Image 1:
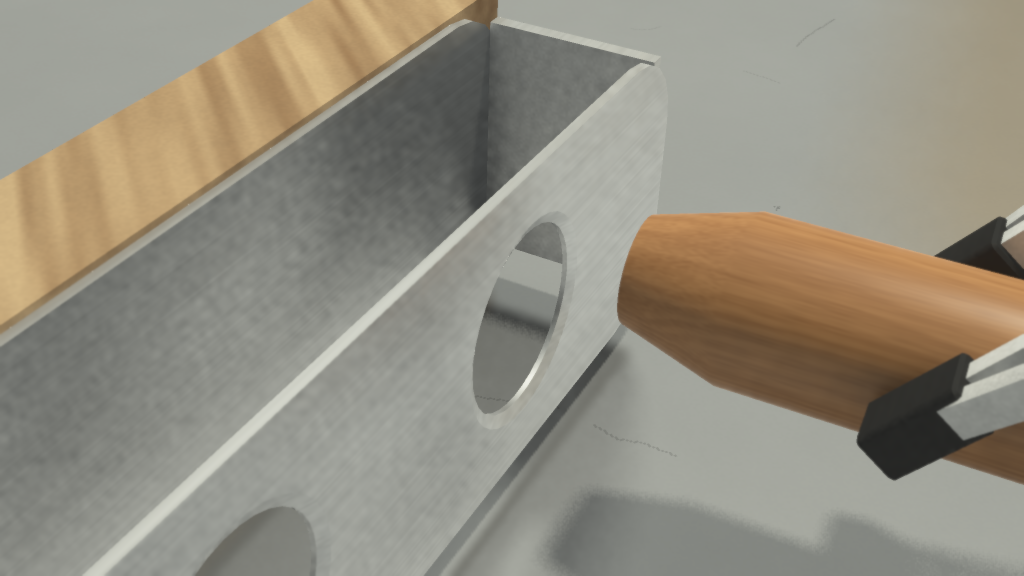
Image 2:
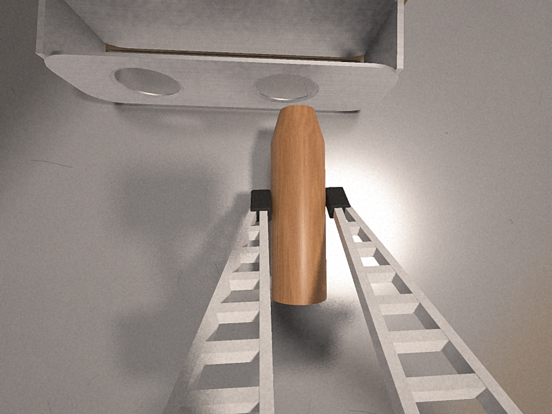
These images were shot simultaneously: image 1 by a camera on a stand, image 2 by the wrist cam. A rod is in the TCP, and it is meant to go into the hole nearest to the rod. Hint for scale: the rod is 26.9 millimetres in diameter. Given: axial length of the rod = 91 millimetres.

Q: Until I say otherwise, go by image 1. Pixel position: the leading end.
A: (639, 269)

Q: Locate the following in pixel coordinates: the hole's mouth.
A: (527, 321)

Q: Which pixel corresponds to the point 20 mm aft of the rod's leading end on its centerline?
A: (765, 306)

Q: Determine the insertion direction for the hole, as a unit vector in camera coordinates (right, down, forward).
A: [-0.88, -0.29, 0.37]

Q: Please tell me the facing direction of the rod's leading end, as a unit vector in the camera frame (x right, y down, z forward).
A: [-0.90, -0.28, 0.35]

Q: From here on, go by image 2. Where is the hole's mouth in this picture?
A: (285, 90)

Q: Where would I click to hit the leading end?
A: (297, 111)

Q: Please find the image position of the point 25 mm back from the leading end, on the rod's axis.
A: (297, 161)

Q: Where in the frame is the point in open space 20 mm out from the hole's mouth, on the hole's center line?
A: (284, 126)

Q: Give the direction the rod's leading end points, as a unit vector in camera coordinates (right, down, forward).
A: [-0.01, -1.00, 0.04]

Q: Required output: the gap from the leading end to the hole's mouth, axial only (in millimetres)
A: 15.9

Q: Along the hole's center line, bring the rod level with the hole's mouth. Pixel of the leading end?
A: (297, 80)

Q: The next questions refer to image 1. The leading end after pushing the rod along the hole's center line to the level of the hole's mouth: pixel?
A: (546, 240)

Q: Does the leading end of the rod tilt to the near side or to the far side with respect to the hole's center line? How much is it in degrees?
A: 1.4 degrees to the near side

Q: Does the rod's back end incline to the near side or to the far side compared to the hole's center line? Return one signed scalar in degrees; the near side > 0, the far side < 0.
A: -1.4

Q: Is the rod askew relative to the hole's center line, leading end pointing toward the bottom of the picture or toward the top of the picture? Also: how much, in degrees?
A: 1.0 degrees down

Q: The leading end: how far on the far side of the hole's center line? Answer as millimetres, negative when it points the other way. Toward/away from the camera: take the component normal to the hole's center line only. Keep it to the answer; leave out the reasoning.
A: -3.0

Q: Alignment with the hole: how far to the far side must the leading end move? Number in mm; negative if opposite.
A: 3.0

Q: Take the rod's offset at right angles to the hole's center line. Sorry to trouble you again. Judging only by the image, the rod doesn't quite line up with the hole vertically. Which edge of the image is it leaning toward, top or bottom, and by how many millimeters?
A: Top, 13.0 mm

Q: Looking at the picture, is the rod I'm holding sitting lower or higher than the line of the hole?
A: higher

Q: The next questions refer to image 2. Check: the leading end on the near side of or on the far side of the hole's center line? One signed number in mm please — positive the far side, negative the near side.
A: -11.8

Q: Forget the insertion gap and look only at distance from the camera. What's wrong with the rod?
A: Too close to the camera.
